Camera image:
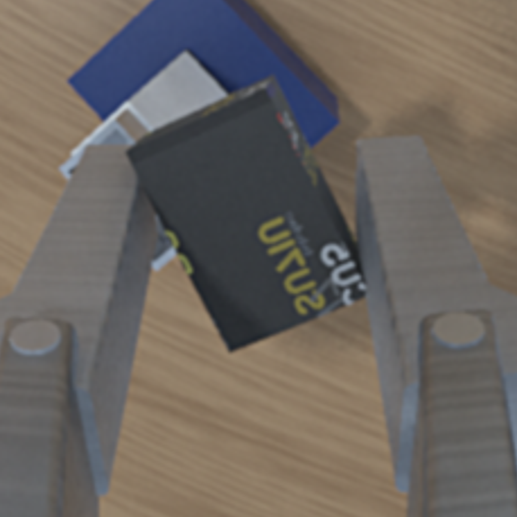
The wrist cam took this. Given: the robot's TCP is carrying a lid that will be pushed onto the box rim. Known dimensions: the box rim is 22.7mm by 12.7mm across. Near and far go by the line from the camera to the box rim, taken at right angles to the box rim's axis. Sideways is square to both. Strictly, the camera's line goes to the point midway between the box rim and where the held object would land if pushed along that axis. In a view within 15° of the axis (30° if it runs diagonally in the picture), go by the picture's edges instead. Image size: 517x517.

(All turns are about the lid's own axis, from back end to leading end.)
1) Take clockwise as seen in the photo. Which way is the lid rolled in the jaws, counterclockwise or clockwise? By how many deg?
counterclockwise, 24°

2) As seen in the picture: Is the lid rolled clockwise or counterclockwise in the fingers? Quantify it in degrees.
counterclockwise, 24°
